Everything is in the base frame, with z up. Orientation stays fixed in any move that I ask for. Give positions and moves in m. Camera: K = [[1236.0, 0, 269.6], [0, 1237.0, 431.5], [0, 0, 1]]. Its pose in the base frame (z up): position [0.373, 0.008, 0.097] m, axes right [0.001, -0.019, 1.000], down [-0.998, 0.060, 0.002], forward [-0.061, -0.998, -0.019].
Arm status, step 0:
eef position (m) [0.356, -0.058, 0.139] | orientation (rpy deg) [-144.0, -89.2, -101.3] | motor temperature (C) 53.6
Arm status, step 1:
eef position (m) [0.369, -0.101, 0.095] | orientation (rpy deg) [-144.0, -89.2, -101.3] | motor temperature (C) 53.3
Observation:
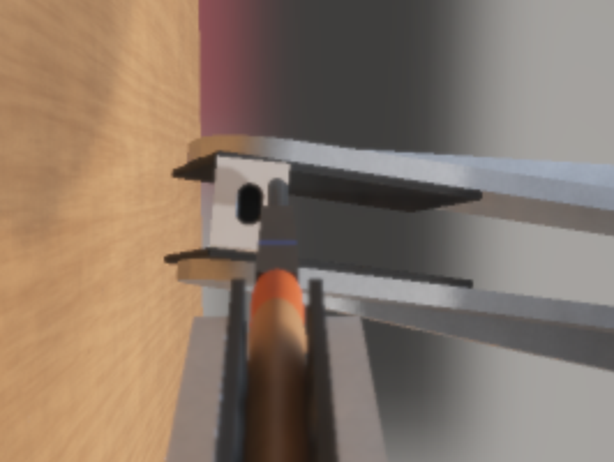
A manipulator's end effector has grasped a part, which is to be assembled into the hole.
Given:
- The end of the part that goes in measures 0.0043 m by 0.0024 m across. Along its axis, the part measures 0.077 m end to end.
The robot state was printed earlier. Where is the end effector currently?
[0.369, -0.101, 0.095]

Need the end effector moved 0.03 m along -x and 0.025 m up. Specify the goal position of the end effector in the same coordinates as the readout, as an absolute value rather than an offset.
[0.339, -0.101, 0.120]

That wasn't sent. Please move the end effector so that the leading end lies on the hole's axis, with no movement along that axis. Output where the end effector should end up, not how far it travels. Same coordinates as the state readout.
[0.368, -0.101, 0.092]
